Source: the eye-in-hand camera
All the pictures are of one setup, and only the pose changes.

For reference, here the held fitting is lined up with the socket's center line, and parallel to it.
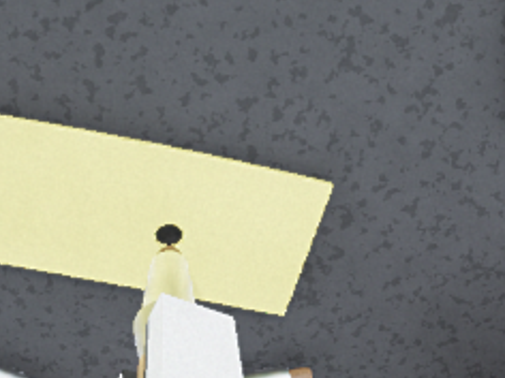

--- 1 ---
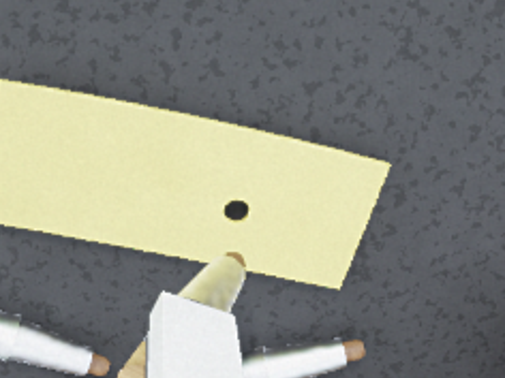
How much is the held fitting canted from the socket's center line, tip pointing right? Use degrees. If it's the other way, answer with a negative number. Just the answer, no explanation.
23
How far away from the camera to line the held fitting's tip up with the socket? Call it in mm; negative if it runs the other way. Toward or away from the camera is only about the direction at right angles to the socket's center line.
0.0
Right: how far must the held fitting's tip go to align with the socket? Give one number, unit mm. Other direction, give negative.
2.1
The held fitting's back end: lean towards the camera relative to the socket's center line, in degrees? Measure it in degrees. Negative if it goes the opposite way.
5
